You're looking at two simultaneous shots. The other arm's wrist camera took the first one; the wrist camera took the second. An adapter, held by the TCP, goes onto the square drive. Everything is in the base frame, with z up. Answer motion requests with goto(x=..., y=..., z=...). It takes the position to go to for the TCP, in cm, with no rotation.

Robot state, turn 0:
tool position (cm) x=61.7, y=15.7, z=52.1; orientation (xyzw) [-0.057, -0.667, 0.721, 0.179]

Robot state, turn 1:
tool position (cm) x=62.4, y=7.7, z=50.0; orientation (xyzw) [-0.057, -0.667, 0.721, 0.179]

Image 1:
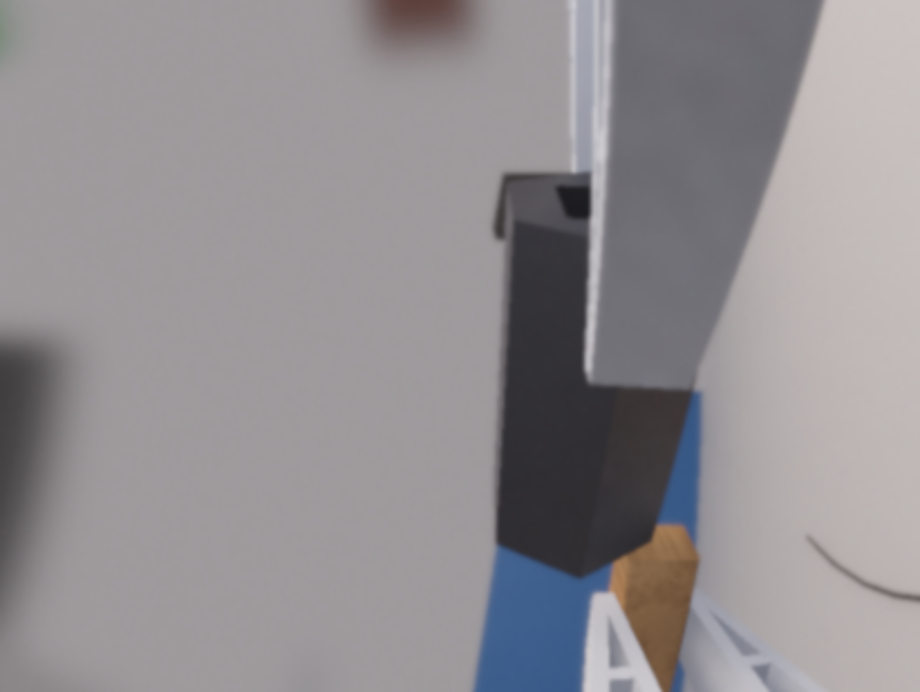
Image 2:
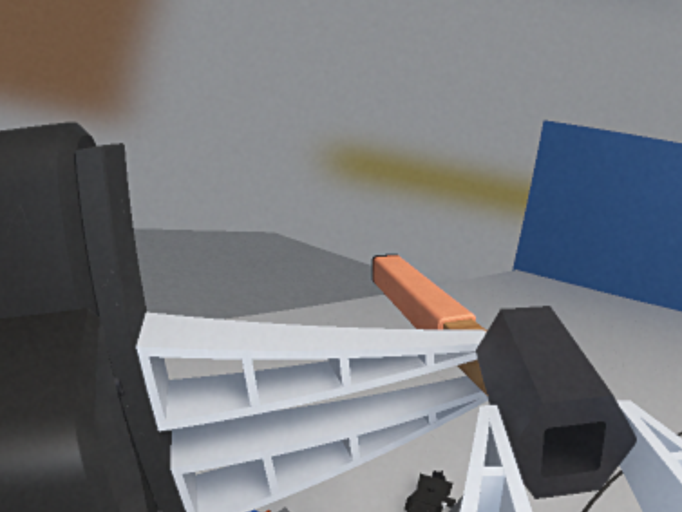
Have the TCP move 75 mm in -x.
goto(x=54.9, y=7.7, z=50.0)

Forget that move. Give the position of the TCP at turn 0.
x=61.7, y=15.7, z=52.1
